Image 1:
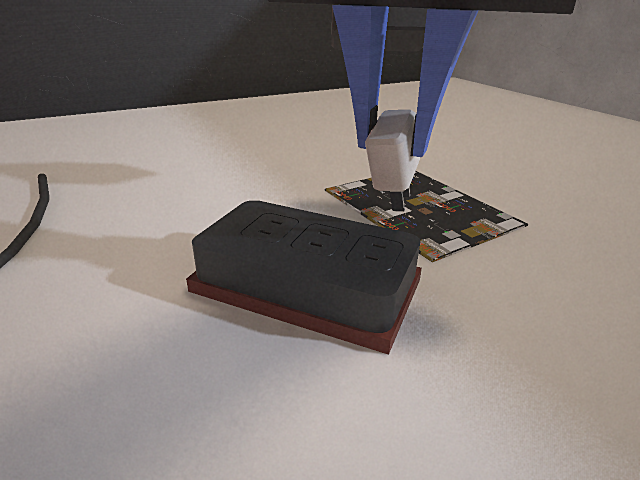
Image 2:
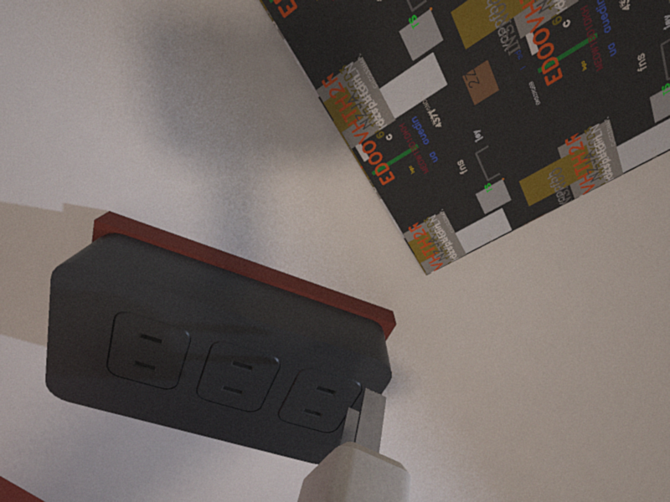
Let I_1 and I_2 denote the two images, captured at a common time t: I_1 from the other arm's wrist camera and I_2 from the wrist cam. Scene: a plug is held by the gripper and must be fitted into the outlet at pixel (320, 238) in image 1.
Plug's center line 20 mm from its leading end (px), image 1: [397, 172]
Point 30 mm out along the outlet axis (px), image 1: [321, 186]
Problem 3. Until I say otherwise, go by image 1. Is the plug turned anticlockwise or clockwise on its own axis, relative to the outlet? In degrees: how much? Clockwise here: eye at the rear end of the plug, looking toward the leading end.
1° anticlockwise
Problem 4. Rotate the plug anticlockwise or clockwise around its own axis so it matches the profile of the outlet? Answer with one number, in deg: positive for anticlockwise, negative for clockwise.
-1
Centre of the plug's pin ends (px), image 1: [401, 203]
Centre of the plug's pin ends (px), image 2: [366, 402]
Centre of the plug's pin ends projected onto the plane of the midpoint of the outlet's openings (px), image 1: [398, 232]
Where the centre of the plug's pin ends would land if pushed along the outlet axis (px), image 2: [361, 358]
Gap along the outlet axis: 17.3 mm
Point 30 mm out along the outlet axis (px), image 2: [208, 467]
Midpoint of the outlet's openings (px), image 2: [237, 378]
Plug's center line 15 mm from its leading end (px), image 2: [356, 457]
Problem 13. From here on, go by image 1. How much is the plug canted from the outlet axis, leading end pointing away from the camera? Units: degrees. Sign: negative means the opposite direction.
11
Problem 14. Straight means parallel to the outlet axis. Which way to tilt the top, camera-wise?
Away from the camera.
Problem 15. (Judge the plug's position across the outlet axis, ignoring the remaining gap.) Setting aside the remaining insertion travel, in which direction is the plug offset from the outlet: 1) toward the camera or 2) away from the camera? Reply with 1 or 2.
2
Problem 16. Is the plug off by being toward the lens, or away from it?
Away from the lens, 13.5 mm.
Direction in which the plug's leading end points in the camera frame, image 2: [0.24, -0.58, 0.78]
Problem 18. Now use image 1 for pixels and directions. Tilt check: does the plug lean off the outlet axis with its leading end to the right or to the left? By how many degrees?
13° right
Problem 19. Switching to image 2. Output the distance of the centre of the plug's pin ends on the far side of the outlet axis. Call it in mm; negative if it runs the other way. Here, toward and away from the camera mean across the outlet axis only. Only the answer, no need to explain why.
-15.2
